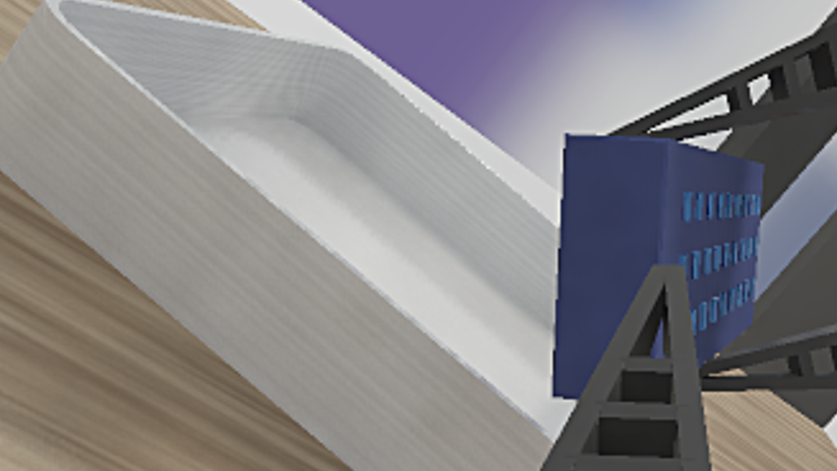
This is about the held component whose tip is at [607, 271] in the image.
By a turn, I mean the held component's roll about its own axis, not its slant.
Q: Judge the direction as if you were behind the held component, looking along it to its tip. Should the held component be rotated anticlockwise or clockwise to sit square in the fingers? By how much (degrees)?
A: 17° clockwise
